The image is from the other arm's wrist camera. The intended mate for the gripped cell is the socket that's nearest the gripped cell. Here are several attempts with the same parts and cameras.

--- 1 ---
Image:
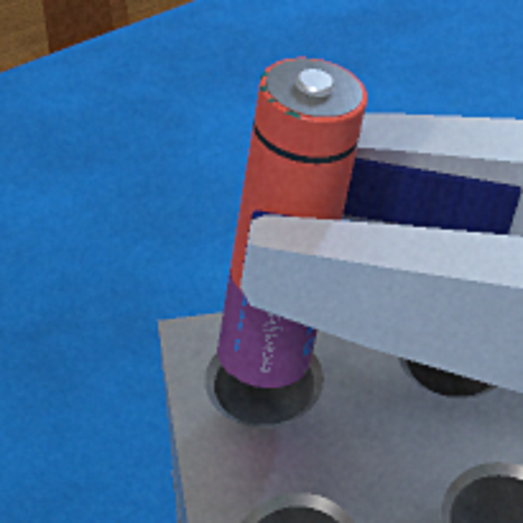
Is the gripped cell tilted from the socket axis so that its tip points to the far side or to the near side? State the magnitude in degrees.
8° to the near side
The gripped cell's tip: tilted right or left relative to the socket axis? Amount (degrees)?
9° left
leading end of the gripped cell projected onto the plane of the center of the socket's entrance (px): (264, 378)
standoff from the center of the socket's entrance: 5.7 mm

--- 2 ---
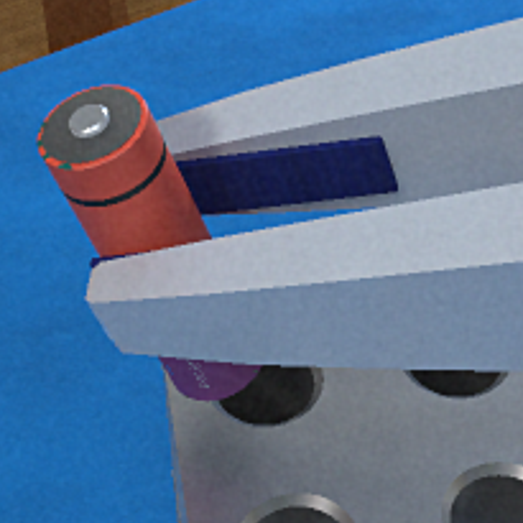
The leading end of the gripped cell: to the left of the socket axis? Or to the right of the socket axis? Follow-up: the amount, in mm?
6.8 mm left
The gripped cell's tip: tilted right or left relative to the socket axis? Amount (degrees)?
16° right
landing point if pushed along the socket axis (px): (221, 409)
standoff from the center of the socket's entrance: 11.8 mm

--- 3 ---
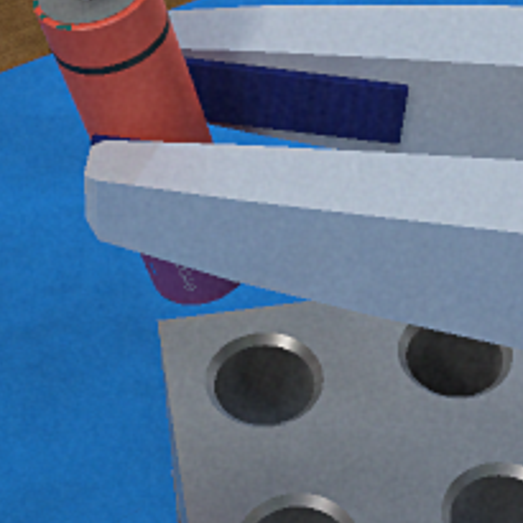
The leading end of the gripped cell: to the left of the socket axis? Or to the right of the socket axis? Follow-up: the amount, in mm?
8.2 mm left
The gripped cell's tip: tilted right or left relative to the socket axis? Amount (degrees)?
12° right
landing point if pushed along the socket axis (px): (211, 394)
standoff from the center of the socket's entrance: 29.9 mm

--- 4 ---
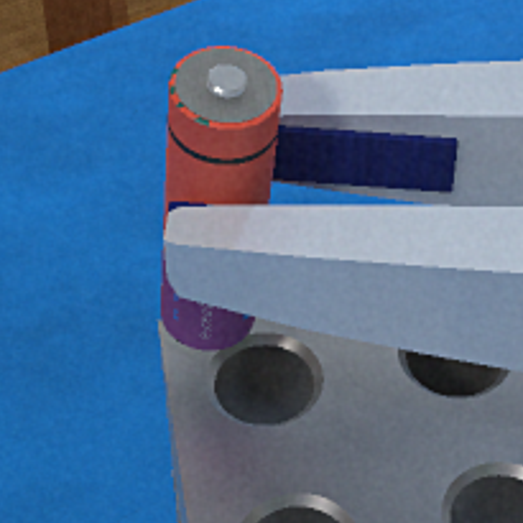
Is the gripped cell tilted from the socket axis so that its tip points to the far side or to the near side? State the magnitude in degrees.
4° to the far side
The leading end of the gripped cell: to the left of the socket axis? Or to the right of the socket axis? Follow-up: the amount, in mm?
8.1 mm left
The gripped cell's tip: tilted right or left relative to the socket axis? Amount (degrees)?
5° left
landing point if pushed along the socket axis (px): (210, 354)
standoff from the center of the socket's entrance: 10.3 mm

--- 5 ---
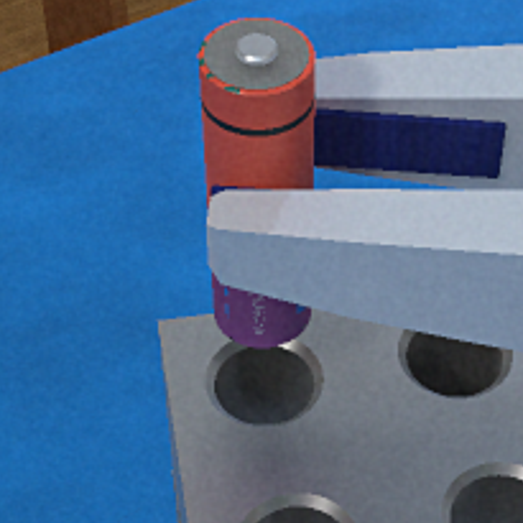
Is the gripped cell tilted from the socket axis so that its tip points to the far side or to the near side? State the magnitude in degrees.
0°
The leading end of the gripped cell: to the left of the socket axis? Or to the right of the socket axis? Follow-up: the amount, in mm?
0.0 mm
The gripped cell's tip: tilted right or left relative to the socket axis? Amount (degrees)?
0°
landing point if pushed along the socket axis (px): (264, 378)
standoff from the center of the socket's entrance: 16.6 mm

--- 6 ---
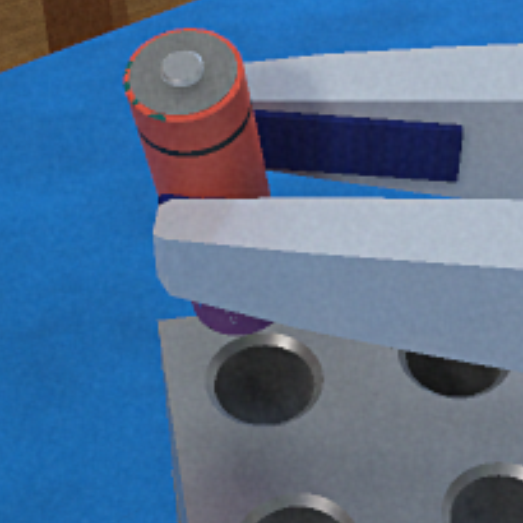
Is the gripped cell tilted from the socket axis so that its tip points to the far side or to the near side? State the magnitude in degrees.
8° to the far side
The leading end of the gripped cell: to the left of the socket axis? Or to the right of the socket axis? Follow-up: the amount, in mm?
3.1 mm left
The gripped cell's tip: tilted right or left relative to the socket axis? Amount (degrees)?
7° right
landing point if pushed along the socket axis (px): (244, 377)
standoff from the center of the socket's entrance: 20.0 mm

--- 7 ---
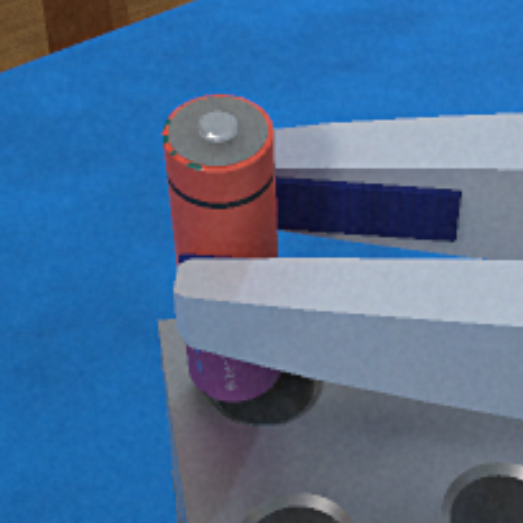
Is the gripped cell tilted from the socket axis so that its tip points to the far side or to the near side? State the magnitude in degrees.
0°
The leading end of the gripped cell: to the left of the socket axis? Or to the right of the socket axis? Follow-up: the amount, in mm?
4.4 mm left
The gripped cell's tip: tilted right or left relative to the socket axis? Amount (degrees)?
1° right
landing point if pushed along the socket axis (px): (235, 376)
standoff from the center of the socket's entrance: 2.9 mm
